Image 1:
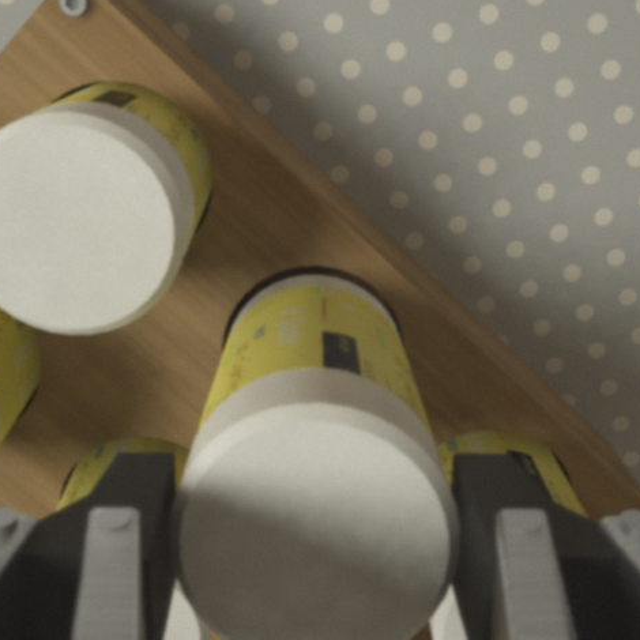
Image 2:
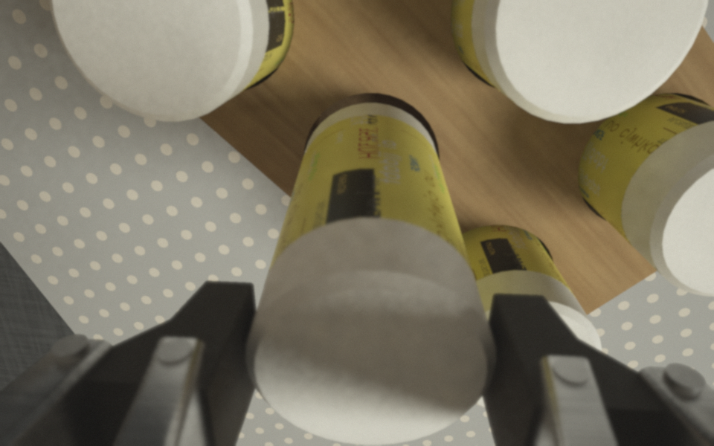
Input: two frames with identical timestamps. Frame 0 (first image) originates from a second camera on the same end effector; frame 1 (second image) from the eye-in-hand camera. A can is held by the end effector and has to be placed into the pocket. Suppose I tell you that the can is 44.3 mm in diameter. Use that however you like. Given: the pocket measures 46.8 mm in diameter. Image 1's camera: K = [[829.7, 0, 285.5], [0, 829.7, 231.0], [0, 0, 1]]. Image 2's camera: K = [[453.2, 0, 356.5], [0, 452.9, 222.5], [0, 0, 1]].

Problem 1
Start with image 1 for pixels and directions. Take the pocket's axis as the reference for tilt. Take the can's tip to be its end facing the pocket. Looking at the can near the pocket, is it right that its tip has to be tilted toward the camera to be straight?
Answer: Yes
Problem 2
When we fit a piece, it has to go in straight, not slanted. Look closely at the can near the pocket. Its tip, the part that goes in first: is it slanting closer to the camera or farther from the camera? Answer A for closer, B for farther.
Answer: B
